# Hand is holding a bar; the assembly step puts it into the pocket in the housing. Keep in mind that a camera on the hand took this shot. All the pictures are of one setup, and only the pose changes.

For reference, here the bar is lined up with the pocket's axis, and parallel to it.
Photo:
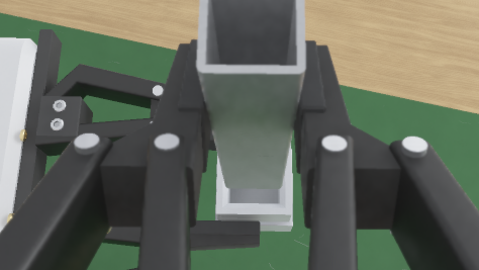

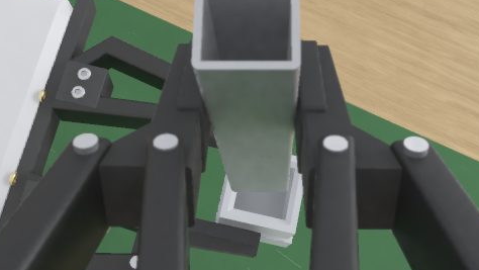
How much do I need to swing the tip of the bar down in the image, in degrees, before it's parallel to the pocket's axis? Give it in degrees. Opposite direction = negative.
-2
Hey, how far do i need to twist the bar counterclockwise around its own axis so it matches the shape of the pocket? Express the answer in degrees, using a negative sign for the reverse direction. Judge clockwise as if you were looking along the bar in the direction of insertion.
-11
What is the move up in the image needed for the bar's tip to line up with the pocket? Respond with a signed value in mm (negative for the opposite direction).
-4.2
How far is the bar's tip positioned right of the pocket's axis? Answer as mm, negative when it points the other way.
-4.0

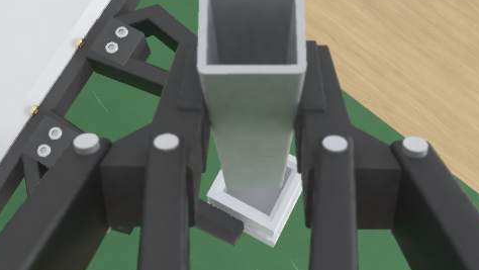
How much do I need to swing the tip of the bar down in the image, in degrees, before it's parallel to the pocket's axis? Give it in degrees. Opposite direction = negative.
0
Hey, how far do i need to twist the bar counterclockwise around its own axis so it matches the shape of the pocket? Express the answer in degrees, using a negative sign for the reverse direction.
-28
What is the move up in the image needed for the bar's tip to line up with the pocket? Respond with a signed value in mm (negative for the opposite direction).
-1.8
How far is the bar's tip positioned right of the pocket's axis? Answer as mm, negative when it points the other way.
-1.5
